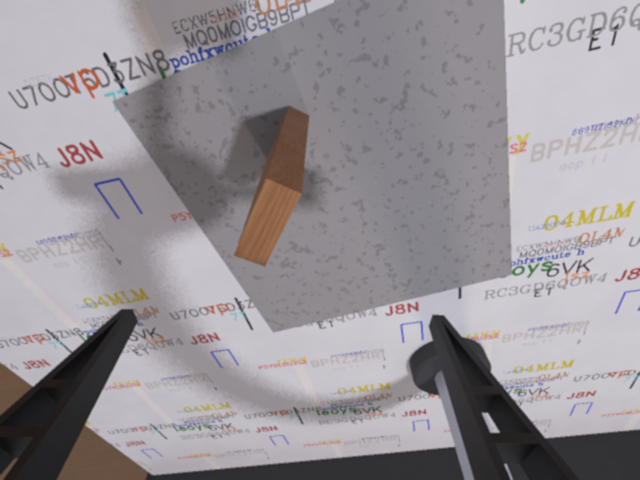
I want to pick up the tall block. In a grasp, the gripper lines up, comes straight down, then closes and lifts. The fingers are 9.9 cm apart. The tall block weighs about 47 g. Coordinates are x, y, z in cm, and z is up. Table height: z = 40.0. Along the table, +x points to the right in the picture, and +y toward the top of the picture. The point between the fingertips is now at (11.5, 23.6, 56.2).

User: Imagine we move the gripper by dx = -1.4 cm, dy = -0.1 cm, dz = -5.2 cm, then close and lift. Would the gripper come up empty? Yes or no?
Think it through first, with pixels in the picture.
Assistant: Open fingertips: (156, 230) and (369, 235)
Their height above the table: 11.0 cm
Way in: clear.
The fingers overlap it by 0.6 cm from their tips.
Width at the pads: 1.9 cm
Once gripped, the pads press on it about 5° from head-on.
Weight: about 47 g
Center of mass: (279, 171), 0.8 cm horizontally from the middle of where it's gripped
The pads can hold that.
Answer: No
